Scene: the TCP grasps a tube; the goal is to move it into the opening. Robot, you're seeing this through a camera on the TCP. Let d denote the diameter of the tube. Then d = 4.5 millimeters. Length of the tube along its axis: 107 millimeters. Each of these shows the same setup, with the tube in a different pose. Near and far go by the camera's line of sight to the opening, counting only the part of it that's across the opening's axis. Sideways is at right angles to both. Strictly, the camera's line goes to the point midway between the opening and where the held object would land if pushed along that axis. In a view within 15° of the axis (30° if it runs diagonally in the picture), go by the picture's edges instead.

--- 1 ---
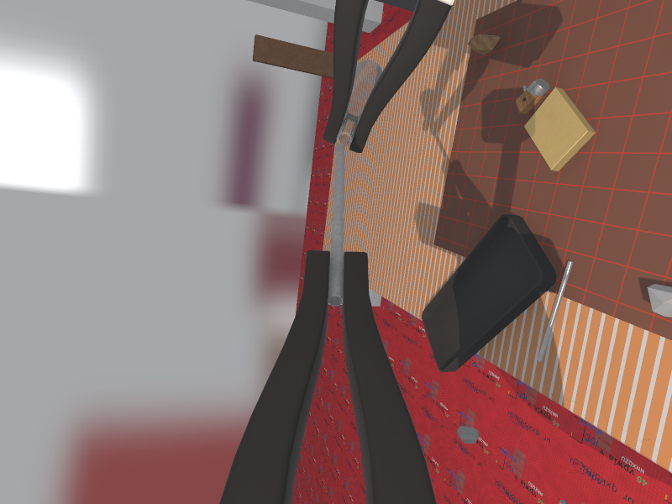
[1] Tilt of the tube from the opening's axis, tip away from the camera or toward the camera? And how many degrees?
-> away, 2.8 degrees

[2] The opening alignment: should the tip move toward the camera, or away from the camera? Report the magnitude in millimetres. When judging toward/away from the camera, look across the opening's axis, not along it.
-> away, 1.6 mm
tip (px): [340, 146]
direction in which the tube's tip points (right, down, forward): [0.02, -0.63, 0.78]

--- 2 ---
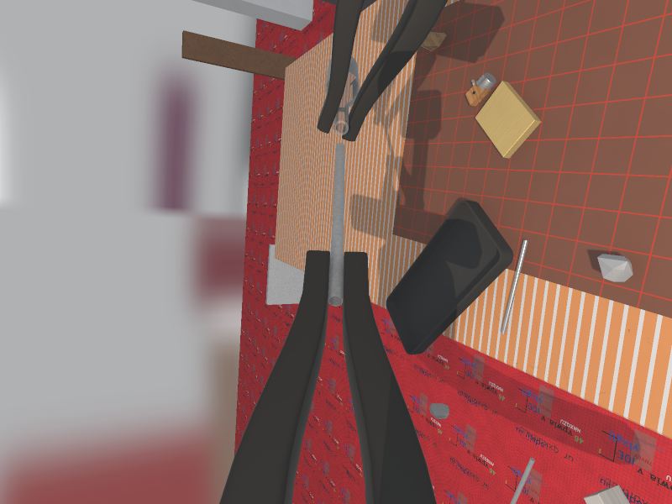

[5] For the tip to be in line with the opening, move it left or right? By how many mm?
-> 0.0 mm

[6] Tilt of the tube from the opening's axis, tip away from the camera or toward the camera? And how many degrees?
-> 0.0 degrees

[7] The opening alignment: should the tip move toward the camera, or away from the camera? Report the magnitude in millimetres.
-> 0.0 mm
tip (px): [340, 146]
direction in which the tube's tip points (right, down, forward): [0.02, -0.63, 0.78]

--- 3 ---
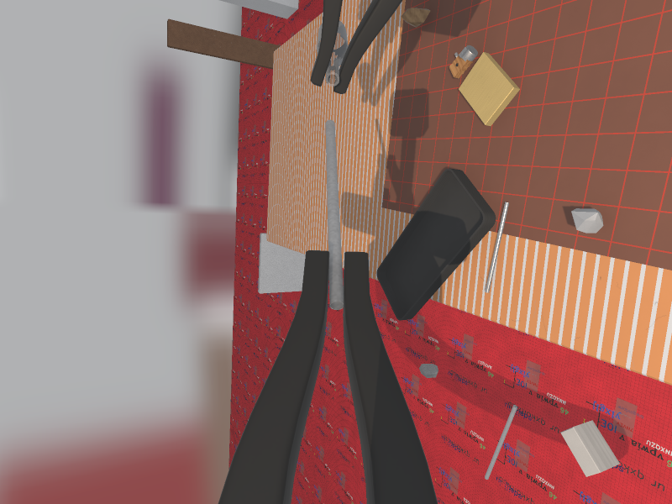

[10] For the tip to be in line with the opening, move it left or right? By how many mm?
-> right, 1.2 mm

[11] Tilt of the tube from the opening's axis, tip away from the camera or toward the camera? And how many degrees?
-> toward, 6.7 degrees

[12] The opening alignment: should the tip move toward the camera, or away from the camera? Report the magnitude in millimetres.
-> toward, 0.7 mm
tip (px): [330, 124]
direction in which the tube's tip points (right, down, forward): [-0.03, -0.73, 0.68]

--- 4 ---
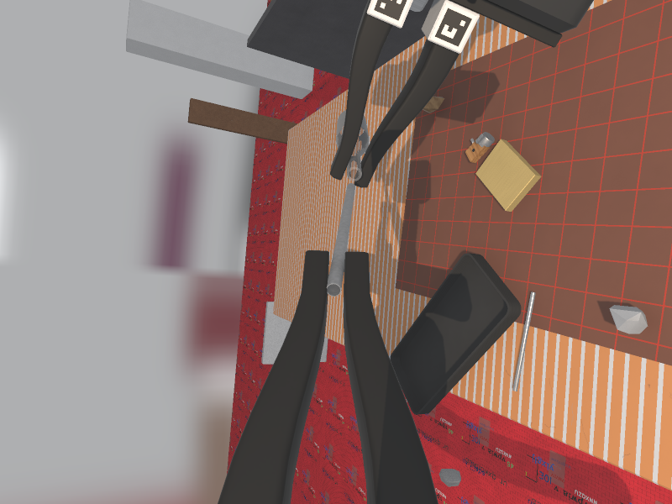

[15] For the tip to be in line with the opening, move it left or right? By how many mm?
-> right, 2.1 mm

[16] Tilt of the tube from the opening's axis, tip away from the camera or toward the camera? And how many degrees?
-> away, 6.1 degrees

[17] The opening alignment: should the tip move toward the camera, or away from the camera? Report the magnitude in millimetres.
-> toward, 2.1 mm
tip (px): [351, 187]
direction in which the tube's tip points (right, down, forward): [0.08, -0.42, 0.90]

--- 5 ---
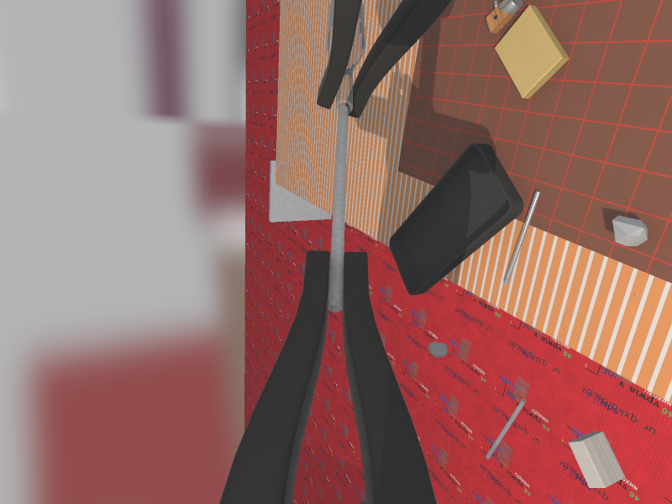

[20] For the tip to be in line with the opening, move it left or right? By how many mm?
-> right, 0.4 mm

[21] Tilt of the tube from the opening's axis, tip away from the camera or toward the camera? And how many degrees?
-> toward, 0.3 degrees

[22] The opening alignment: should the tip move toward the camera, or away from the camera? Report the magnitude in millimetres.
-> away, 2.2 mm
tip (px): [343, 109]
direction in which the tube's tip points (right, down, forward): [0.03, -0.78, 0.62]

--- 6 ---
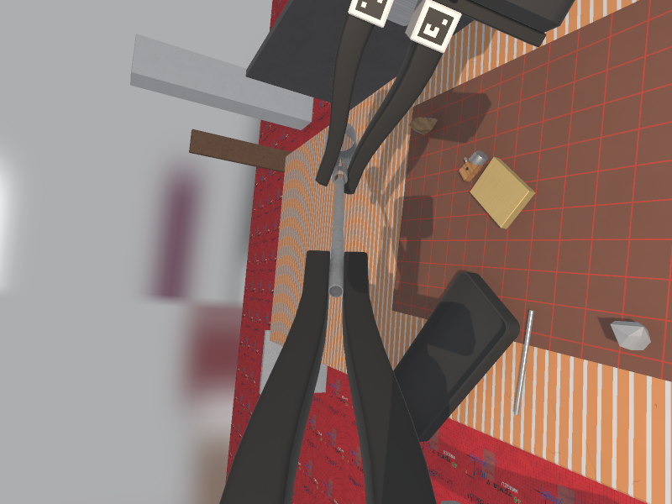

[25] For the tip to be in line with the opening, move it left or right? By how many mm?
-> 0.0 mm

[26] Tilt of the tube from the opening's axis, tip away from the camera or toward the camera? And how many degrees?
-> away, 0.2 degrees

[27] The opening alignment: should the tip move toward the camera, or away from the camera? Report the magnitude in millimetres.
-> 0.0 mm
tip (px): [339, 182]
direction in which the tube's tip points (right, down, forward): [0.02, -0.45, 0.89]

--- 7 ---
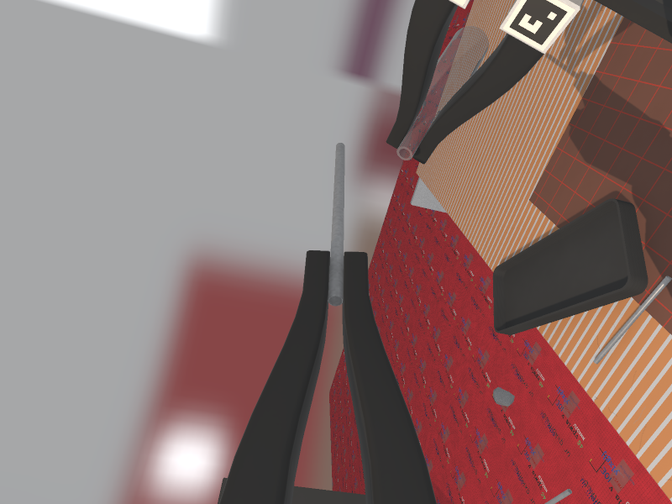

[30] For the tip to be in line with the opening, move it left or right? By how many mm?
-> right, 28.2 mm

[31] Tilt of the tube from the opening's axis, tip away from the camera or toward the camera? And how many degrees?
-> away, 25.7 degrees

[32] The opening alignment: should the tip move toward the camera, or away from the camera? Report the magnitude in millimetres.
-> toward, 12.8 mm
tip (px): [340, 146]
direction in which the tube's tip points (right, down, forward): [0.02, -0.63, 0.78]

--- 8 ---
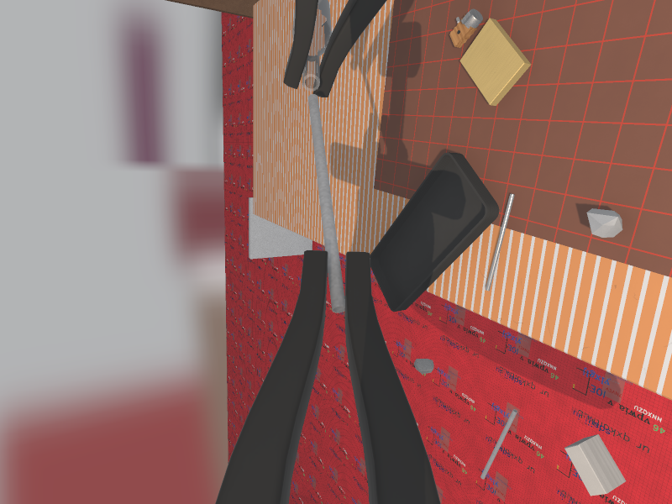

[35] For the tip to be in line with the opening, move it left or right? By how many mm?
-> left, 1.0 mm

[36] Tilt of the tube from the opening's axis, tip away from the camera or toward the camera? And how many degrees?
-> toward, 9.3 degrees

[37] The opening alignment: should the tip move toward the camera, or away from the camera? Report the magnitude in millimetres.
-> toward, 2.1 mm
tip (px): [313, 98]
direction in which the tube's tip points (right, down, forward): [-0.11, -0.82, 0.56]
